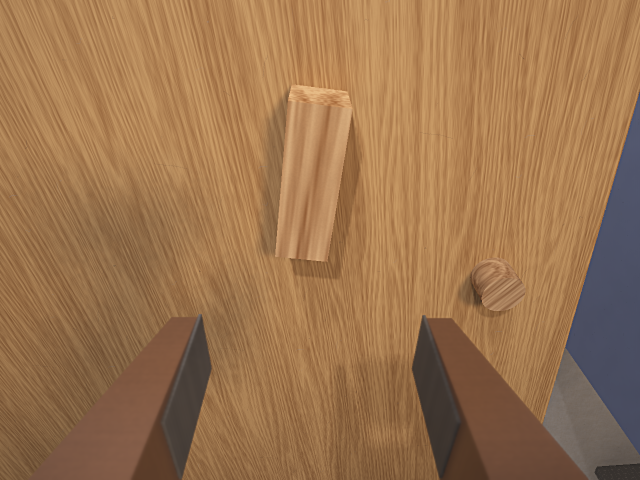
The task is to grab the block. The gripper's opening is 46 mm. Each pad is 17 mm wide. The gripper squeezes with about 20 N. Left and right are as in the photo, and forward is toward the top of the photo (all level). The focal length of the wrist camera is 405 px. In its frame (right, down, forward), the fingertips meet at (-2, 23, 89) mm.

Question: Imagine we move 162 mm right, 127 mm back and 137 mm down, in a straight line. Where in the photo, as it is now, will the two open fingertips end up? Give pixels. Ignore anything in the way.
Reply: (521, 322) and (588, 323)

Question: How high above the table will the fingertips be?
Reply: 31 mm

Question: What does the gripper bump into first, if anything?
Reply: Nothing

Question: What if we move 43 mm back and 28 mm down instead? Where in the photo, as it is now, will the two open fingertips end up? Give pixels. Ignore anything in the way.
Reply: (245, 371) and (382, 372)

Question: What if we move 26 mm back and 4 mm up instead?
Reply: (218, 430) and (407, 430)

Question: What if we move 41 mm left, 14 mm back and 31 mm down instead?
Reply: (101, 300) and (254, 301)

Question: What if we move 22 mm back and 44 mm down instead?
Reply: (246, 290) and (381, 290)
